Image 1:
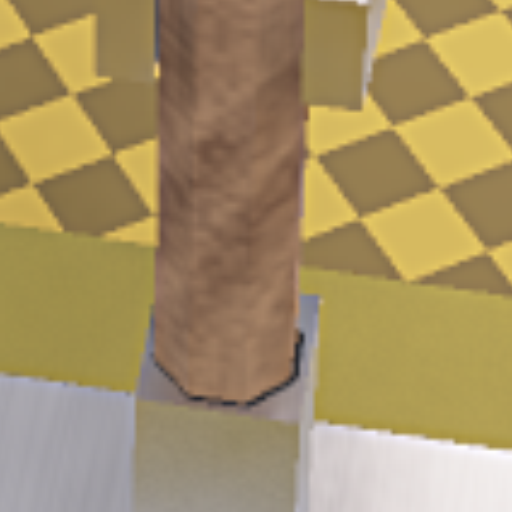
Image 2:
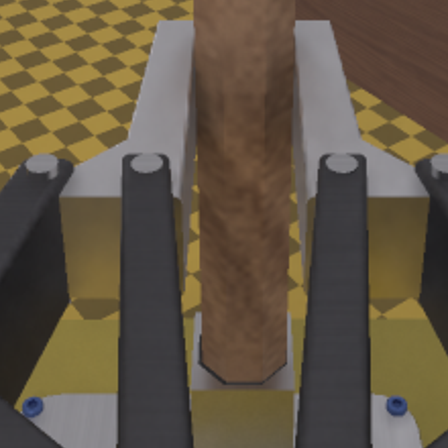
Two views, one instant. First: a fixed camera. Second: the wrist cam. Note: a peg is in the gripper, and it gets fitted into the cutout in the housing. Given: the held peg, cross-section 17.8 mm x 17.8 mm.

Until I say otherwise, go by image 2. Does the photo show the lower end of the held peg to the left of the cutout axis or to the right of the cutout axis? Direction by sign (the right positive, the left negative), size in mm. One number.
+0.3
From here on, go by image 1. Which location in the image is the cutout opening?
(228, 346)
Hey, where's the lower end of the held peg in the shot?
(225, 345)
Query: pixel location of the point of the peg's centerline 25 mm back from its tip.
(229, 220)
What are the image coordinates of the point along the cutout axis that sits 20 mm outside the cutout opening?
(232, 247)
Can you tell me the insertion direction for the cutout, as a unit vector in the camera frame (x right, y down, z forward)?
[0.08, 0.76, 0.65]
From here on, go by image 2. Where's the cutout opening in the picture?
(242, 349)
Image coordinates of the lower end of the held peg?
(244, 348)
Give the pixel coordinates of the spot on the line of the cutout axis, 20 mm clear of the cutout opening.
(242, 278)
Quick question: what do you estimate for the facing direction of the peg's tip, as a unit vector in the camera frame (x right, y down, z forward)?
[0.00, 0.90, 0.44]
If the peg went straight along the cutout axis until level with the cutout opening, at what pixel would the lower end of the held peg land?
(244, 349)
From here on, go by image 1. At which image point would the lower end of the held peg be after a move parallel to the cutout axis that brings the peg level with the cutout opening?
(225, 346)
